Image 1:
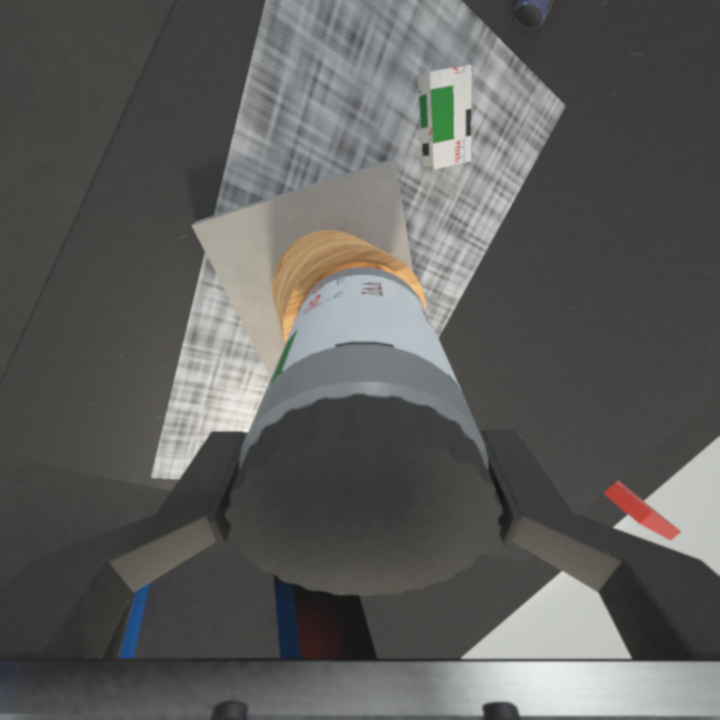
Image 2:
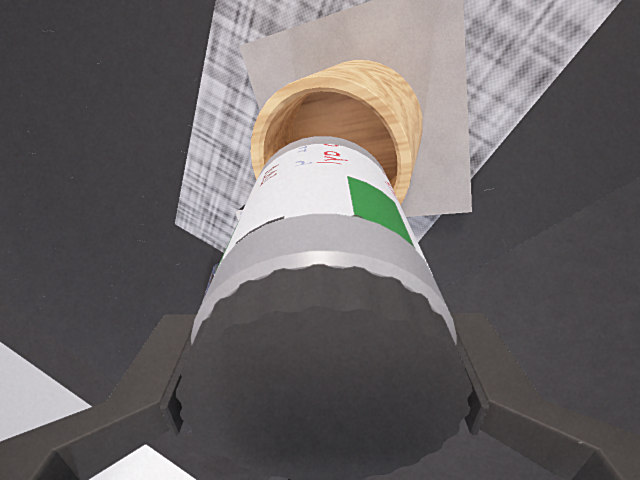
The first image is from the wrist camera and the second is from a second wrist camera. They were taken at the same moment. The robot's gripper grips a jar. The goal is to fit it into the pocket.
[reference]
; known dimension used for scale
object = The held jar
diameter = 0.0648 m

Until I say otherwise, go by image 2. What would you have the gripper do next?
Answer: Swing the jar's tail end 18.2° left, pivoting on its leading end. Shift the jar 6 mm left and 9 mm up in the image. Then push it straight in.
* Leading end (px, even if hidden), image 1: [362, 330]
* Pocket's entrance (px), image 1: [359, 327]
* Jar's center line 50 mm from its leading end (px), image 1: [362, 389]
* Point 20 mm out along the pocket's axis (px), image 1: [371, 341]
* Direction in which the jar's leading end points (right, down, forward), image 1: [0.00, -0.52, 0.85]
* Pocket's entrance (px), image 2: [325, 167]
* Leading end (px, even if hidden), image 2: [322, 203]
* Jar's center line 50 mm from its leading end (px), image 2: [322, 264]
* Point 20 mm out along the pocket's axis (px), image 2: [312, 182]
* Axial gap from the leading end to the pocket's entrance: 23 mm
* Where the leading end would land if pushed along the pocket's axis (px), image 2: [335, 184]
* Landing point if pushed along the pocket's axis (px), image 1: [349, 314]
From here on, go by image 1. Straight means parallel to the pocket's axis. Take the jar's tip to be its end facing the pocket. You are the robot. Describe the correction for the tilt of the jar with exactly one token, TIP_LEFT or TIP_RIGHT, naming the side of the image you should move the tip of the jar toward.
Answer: TIP_LEFT
